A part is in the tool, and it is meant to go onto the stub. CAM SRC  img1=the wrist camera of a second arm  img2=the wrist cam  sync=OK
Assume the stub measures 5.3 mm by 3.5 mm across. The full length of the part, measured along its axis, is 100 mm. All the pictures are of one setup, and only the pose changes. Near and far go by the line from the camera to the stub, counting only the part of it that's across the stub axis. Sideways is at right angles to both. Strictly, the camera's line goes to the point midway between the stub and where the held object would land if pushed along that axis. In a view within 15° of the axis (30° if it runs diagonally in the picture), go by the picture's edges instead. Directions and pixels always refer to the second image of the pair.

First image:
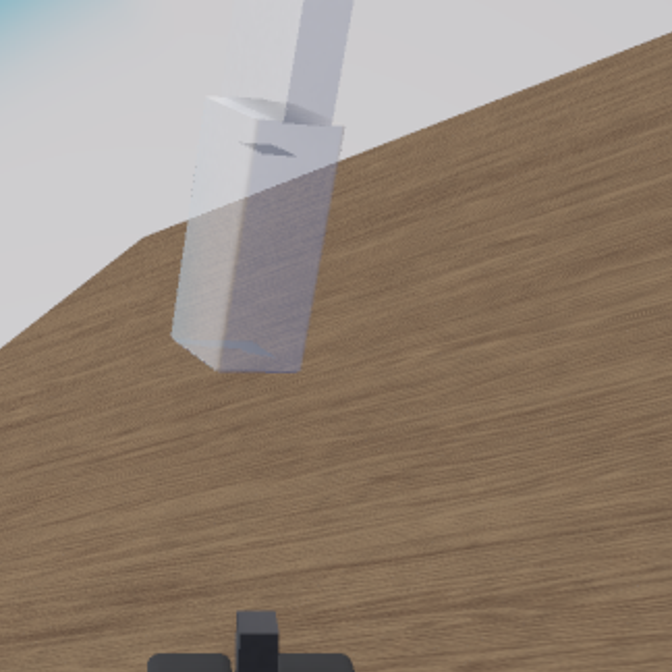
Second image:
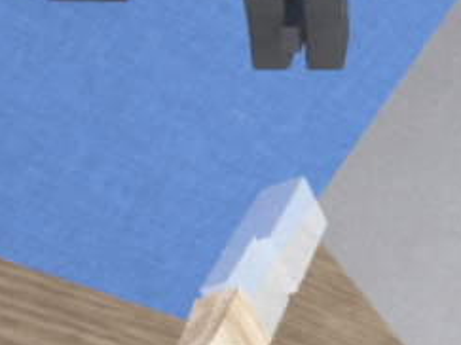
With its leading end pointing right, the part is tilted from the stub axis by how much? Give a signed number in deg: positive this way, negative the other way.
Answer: 8
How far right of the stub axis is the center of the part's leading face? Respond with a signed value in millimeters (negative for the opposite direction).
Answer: 10.6
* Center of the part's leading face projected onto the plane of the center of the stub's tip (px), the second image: (304, 168)
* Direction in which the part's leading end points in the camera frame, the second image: [0.13, -0.44, 0.89]

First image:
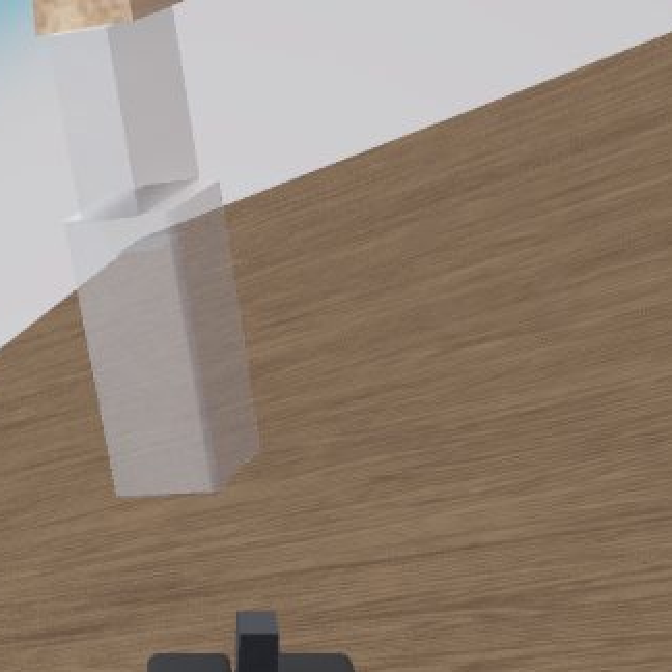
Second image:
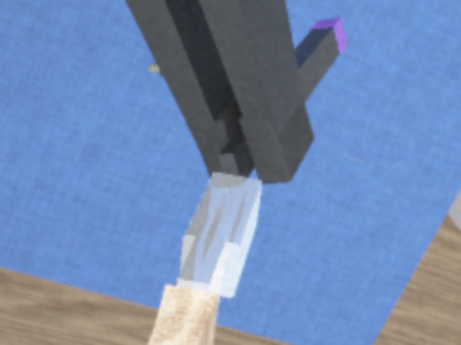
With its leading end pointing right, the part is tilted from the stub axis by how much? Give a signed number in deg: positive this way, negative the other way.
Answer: -7
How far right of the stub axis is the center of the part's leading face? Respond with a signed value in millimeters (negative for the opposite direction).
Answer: 5.3
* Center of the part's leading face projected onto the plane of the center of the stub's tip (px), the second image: (257, 168)
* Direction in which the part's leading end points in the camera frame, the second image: [0.00, -0.46, 0.89]

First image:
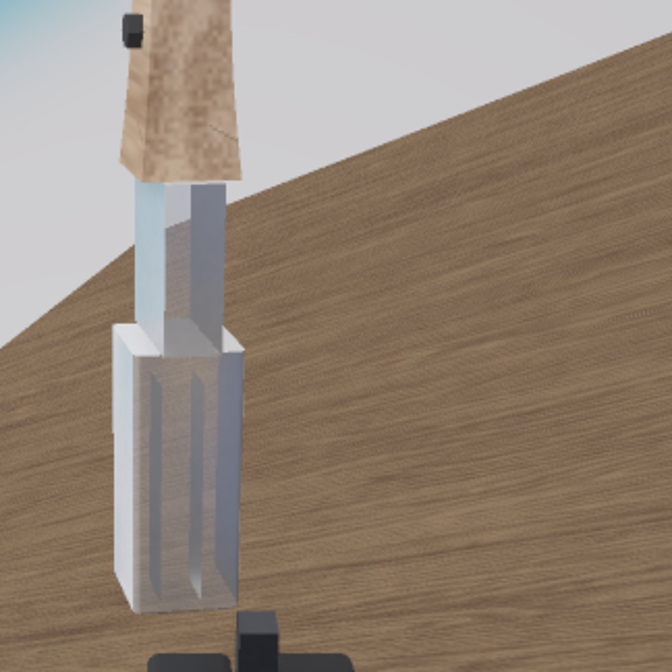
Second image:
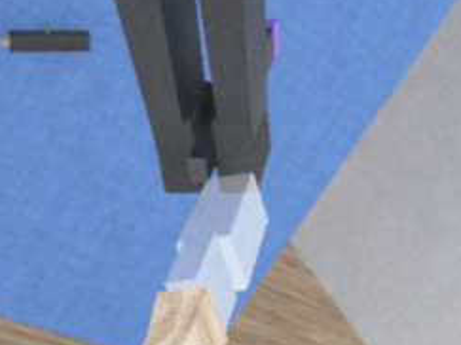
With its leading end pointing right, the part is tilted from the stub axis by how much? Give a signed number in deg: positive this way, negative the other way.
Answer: 0
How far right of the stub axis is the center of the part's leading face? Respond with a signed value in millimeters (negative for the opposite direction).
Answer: 9.4
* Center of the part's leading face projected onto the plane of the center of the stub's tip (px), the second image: (238, 199)
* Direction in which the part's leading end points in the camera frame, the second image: [0.00, -0.46, 0.89]

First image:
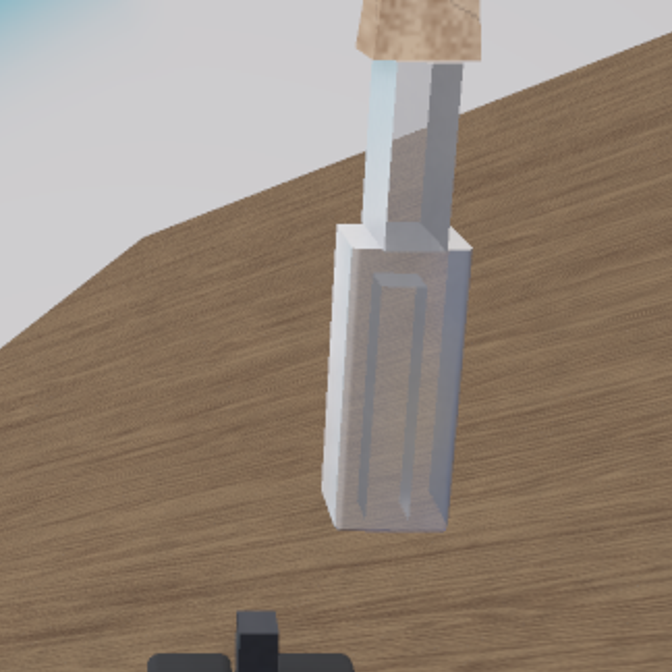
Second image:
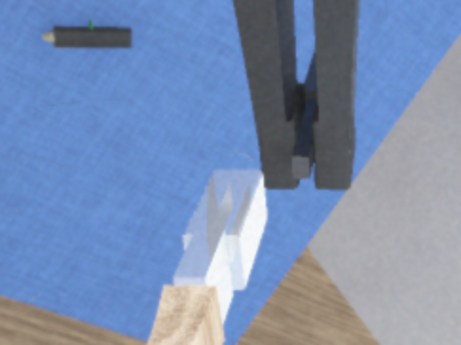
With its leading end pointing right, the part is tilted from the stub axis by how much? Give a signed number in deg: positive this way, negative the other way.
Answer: 0
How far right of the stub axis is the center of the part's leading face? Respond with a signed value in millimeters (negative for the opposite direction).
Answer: -9.9
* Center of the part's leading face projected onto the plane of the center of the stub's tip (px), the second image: (249, 171)
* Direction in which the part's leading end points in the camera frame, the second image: [0.01, -0.47, 0.88]
